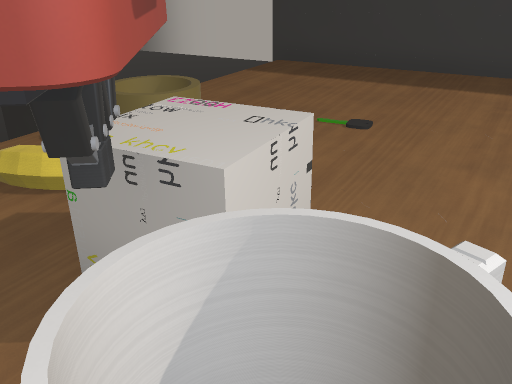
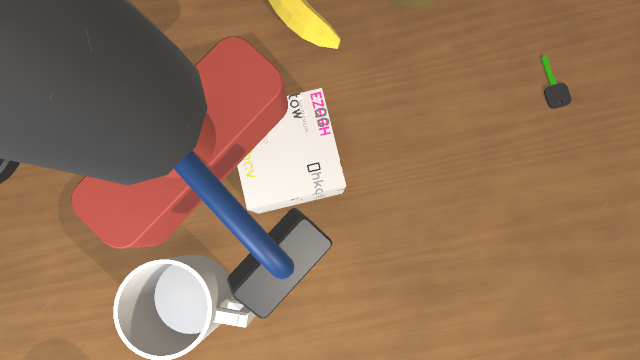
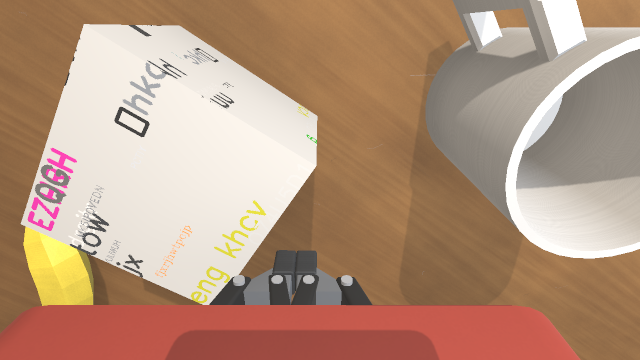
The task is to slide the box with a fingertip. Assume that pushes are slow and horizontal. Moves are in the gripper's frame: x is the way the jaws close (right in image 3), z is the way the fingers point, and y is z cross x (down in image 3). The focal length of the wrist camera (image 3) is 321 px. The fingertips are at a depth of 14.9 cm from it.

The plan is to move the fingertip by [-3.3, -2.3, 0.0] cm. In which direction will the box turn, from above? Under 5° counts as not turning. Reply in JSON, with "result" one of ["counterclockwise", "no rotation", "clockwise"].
{"result": "no rotation"}

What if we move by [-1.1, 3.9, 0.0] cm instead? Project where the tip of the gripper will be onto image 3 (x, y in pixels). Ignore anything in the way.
[277, 321]

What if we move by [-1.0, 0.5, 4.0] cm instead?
[284, 222]

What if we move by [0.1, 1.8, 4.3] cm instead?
[303, 238]

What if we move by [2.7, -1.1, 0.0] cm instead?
[356, 242]
